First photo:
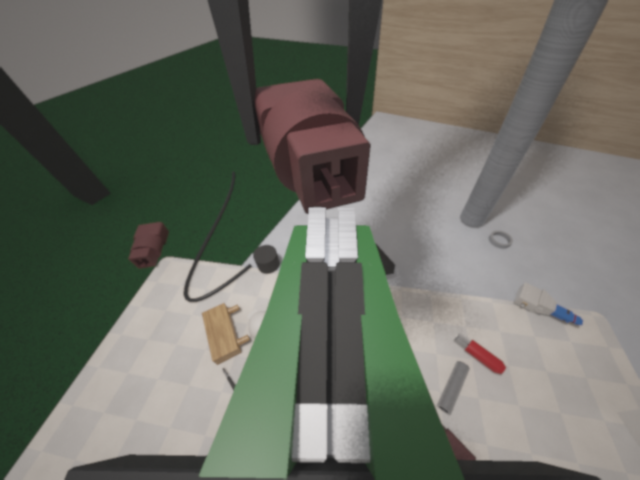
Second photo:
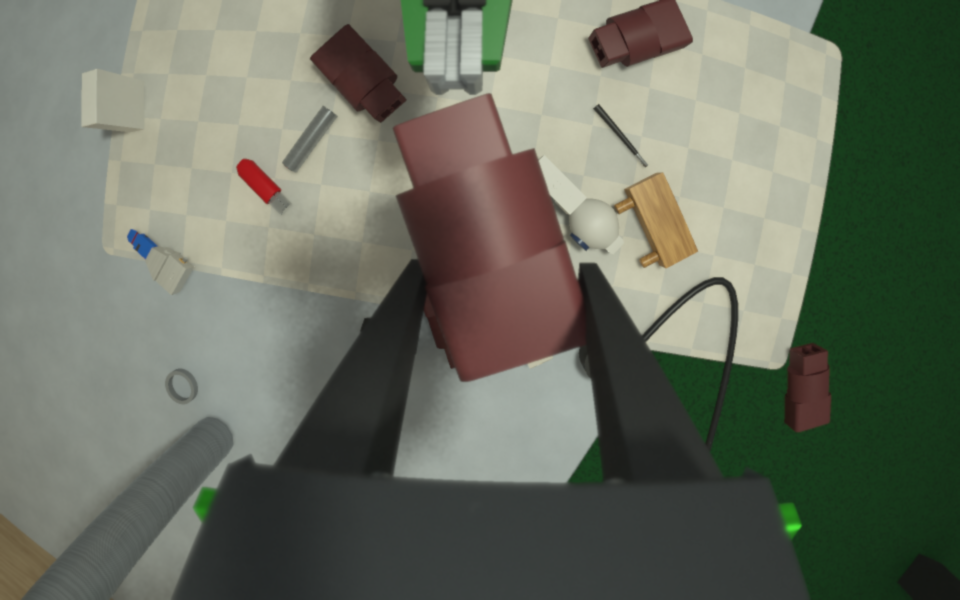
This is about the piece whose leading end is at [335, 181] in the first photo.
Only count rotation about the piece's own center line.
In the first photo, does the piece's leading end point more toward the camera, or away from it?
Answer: toward
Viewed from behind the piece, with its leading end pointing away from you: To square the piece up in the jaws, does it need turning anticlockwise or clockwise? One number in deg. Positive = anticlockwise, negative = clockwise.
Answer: +2
